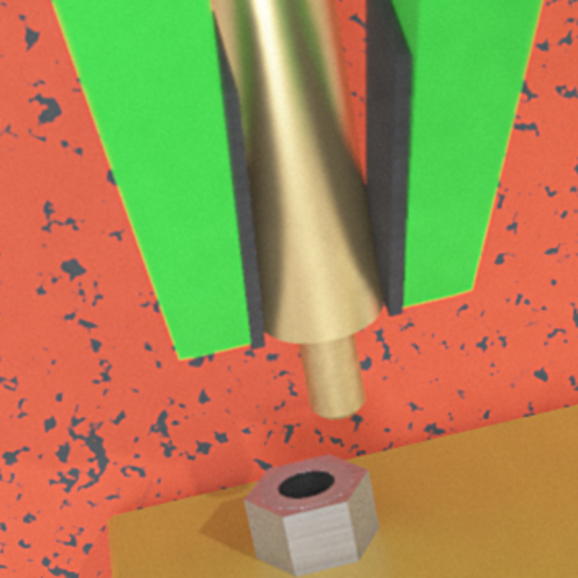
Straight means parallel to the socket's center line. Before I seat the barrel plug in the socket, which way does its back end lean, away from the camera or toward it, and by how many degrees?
Toward the camera, by 7 degrees.

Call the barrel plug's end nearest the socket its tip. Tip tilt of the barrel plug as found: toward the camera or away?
As found, the tip is tilted 7° away from the camera.

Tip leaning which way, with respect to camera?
Away from the camera.

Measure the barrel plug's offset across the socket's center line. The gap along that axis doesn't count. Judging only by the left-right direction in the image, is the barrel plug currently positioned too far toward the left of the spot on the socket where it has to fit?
No

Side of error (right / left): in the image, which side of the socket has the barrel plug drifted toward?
Right

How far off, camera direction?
1.1 mm too close to the camera.
